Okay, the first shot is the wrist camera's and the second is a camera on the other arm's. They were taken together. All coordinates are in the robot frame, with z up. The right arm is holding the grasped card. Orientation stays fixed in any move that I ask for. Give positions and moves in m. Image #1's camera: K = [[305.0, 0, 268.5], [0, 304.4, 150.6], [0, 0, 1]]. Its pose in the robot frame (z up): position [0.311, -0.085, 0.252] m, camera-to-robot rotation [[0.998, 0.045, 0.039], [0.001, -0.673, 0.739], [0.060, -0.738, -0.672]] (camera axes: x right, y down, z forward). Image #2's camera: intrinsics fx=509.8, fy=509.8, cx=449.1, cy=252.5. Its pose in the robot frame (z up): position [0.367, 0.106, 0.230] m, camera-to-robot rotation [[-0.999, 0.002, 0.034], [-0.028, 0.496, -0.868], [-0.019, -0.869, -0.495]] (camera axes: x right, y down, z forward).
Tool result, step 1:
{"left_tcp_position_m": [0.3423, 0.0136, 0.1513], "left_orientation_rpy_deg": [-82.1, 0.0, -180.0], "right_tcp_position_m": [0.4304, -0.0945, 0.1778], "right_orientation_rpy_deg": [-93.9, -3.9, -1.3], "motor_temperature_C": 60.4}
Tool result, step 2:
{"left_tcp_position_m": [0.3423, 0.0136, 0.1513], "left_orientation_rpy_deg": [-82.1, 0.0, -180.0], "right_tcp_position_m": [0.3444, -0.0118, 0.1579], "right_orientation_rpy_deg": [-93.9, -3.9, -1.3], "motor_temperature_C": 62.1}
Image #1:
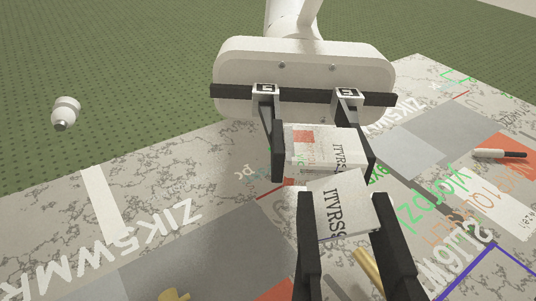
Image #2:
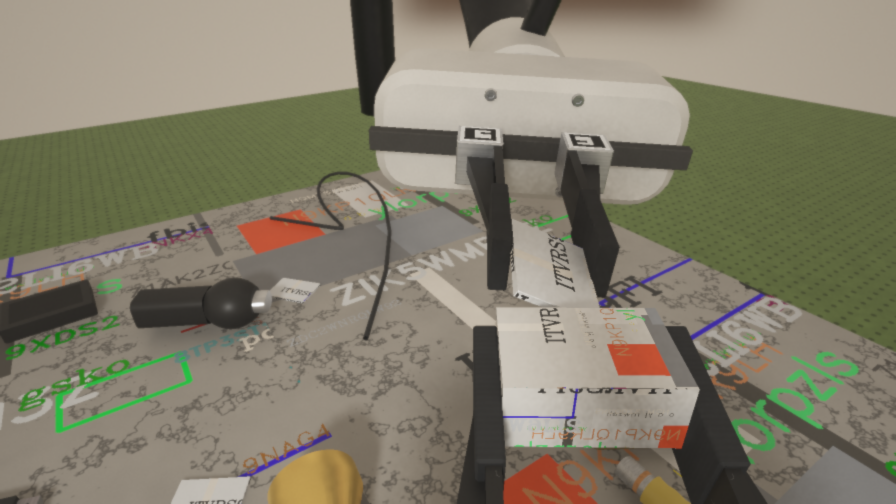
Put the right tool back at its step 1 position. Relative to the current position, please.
[0.0860, -0.0827, 0.0199]
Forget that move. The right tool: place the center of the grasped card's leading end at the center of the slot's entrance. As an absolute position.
[0.3425, -0.0087, 0.1572]
